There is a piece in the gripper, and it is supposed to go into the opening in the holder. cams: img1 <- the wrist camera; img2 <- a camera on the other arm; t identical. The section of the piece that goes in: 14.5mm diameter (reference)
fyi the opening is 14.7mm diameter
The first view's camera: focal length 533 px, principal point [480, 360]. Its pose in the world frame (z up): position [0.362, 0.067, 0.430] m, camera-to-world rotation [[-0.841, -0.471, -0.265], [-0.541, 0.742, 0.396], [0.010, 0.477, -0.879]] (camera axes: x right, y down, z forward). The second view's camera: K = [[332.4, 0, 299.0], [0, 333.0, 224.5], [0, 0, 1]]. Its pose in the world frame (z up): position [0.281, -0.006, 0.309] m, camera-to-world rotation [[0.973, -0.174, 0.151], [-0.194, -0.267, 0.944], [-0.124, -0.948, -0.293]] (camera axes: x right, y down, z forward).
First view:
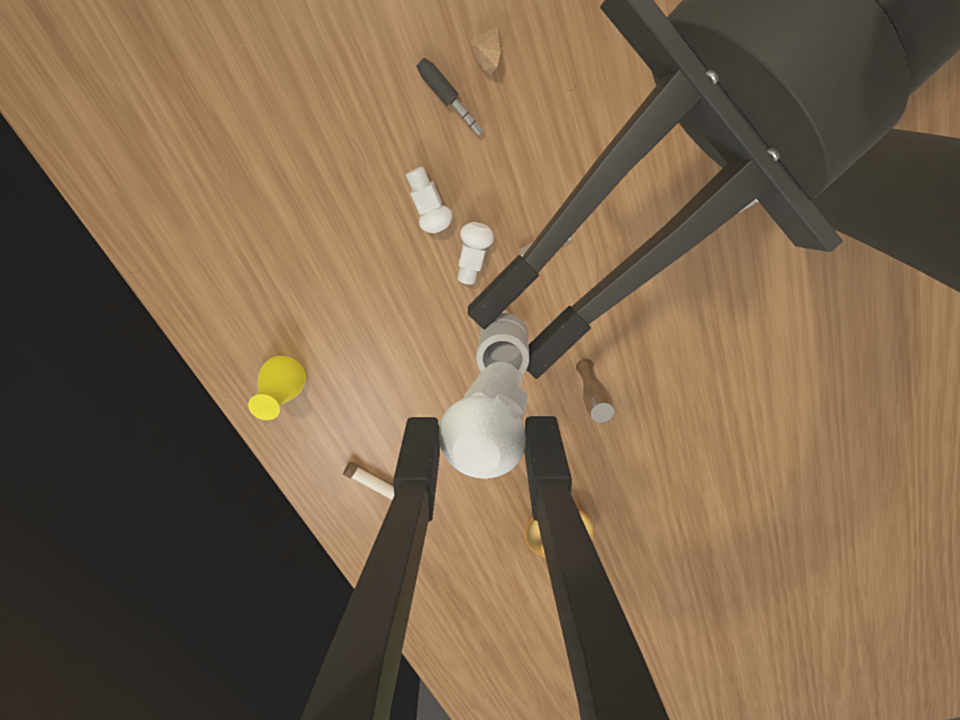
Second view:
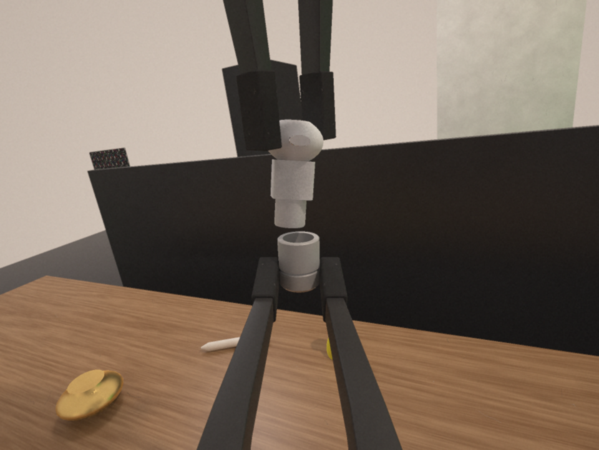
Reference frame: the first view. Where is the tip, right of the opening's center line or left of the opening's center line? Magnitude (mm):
0.4 mm right
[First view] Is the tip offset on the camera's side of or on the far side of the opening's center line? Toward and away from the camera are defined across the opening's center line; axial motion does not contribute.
far side
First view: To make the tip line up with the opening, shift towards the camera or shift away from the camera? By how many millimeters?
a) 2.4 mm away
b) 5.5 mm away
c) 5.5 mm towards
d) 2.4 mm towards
c
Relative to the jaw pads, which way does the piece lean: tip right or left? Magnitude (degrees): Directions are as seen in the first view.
11° right
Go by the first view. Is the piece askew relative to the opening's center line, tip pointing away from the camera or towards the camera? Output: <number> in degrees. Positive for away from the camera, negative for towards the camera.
-1
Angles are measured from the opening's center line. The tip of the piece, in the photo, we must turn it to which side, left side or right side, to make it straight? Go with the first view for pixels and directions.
left
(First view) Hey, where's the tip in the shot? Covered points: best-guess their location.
[502, 378]
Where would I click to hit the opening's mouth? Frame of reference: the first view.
[502, 359]
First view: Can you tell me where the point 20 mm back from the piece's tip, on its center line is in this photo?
[492, 406]
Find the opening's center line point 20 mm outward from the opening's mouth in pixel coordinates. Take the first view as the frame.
[500, 384]
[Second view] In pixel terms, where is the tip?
[289, 225]
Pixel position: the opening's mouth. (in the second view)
[298, 237]
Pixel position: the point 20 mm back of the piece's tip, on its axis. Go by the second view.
[291, 182]
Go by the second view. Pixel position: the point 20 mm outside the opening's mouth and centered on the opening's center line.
[296, 195]
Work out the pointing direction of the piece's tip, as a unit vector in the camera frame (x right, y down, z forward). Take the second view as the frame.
[-0.06, 0.98, 0.19]
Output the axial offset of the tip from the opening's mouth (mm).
5.0
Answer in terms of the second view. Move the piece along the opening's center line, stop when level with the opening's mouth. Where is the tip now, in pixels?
[290, 235]
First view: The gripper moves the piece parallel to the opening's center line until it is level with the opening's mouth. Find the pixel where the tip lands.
[502, 372]
